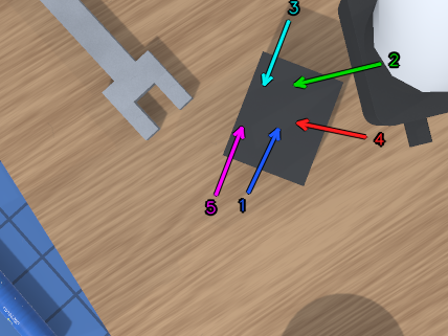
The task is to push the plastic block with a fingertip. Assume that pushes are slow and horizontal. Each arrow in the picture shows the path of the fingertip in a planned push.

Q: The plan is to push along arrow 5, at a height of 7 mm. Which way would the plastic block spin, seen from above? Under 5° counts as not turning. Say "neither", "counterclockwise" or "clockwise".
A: clockwise
